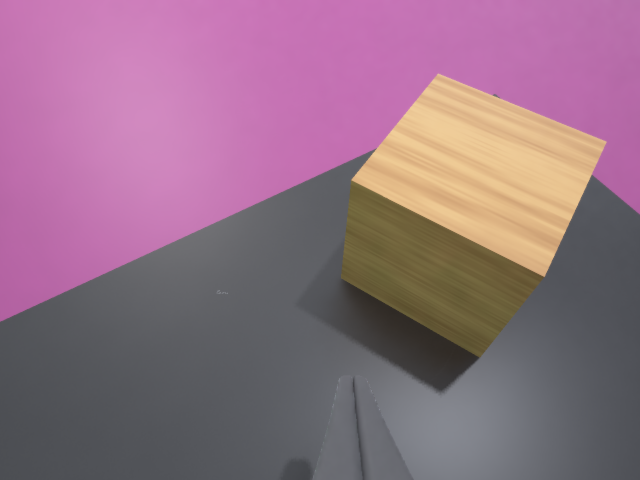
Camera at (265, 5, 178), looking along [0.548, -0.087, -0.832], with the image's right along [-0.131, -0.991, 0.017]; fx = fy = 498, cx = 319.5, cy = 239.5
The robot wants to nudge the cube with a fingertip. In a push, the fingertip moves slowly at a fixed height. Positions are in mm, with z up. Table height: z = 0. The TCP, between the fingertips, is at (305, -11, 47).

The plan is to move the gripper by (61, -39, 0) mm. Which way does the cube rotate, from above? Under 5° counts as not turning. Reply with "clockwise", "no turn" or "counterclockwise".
clockwise
